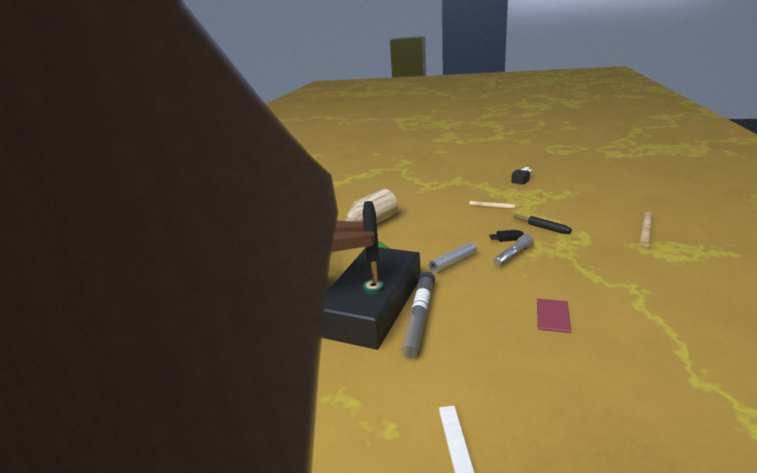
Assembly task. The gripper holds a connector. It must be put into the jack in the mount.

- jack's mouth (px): (373, 284)
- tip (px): (375, 282)
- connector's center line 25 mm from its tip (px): (372, 249)
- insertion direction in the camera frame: [0.08, 0.89, 0.44]
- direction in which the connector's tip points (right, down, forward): [0.07, 0.92, 0.38]
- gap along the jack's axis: 0.0027 m
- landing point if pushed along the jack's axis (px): (375, 285)

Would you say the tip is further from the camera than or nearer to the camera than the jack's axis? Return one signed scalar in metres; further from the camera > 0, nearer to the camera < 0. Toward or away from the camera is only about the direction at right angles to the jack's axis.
-0.0013

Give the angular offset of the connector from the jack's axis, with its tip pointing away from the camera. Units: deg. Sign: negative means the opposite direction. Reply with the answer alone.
-4.0

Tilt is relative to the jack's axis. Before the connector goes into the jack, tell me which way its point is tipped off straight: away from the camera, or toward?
Toward

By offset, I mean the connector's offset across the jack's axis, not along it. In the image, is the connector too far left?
No

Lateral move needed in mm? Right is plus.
-1.4 mm
